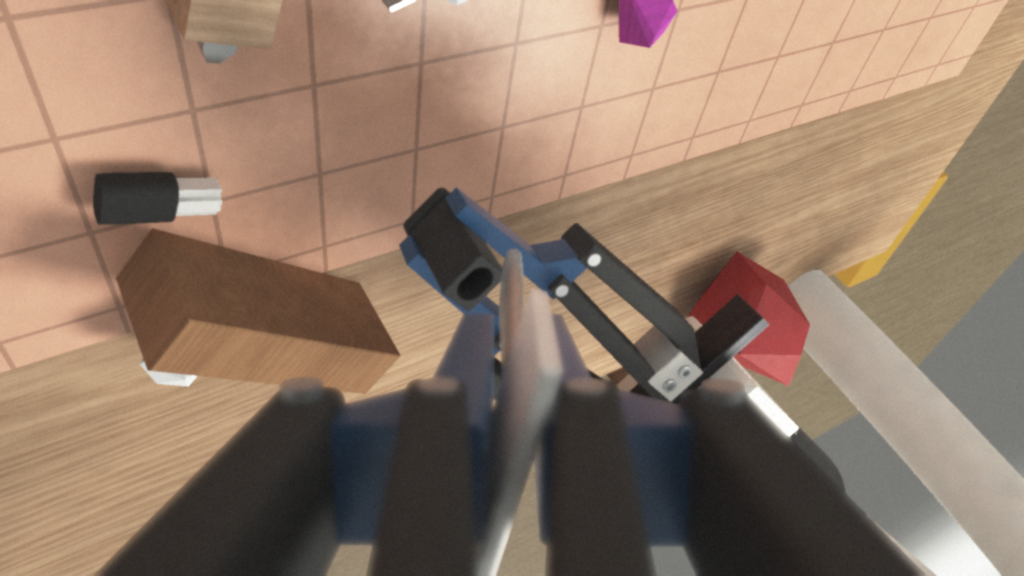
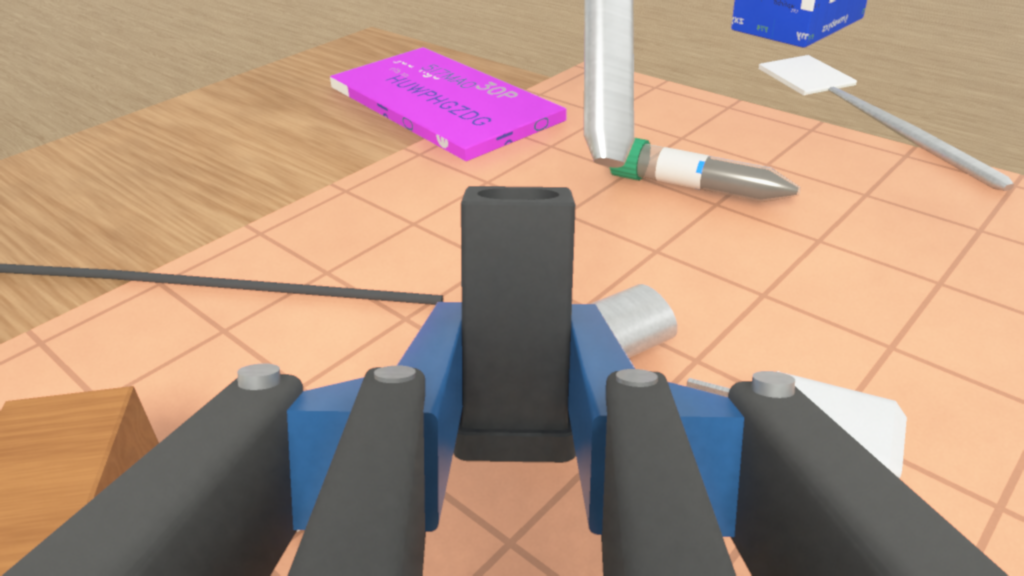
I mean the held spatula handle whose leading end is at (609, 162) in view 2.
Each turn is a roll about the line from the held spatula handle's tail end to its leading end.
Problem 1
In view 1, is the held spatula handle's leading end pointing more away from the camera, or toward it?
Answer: away
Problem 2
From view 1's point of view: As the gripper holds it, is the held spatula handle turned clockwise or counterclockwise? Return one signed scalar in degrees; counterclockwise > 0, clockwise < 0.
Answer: -17
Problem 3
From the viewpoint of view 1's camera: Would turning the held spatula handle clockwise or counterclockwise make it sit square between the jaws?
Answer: counterclockwise
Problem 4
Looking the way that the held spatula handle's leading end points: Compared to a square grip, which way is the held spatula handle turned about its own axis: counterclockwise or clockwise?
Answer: clockwise
